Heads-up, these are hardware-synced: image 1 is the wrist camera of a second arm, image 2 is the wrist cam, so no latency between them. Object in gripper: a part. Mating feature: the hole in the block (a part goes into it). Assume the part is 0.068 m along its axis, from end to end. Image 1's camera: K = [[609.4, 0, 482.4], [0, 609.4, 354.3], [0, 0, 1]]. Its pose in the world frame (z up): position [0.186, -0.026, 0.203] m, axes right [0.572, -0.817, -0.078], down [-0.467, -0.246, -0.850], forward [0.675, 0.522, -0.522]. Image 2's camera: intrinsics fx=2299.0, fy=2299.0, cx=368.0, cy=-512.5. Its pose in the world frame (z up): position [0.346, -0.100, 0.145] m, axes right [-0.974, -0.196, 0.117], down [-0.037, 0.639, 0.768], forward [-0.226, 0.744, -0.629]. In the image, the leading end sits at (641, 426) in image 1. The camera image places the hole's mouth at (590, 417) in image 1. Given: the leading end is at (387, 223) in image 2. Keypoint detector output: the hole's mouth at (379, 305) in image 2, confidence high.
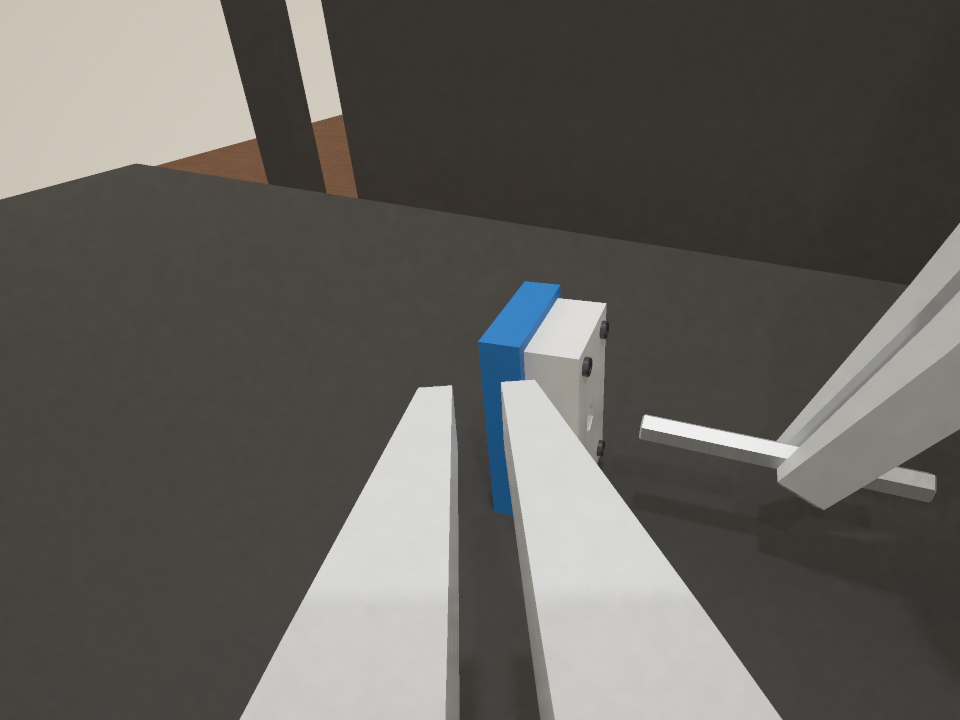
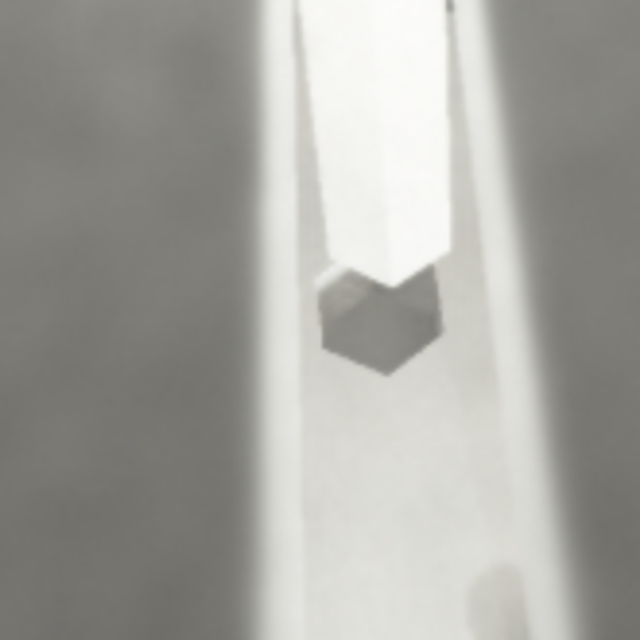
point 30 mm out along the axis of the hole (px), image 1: (701, 437)
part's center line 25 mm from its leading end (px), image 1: (738, 446)
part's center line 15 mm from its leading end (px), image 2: (378, 95)
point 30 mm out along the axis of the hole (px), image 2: (366, 93)
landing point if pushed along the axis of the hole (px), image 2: (392, 315)
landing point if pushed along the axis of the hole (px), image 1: (589, 417)

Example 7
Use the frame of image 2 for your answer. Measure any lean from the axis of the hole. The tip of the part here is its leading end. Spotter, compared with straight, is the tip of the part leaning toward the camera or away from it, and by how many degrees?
Toward the camera, 3°

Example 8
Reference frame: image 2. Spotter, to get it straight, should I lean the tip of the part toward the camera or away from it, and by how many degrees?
Away from the camera, 3°

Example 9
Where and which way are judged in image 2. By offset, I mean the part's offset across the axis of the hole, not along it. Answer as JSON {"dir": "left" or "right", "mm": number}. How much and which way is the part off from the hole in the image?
{"dir": "right", "mm": 1}

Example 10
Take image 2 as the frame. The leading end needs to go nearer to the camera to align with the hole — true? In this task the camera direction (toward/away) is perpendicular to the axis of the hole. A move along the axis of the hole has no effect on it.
no

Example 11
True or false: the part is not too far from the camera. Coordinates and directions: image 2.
True

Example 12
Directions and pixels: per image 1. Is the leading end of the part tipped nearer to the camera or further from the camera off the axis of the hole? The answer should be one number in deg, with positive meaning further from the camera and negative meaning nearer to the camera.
-2

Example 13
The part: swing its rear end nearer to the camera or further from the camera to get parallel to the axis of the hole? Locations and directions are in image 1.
nearer
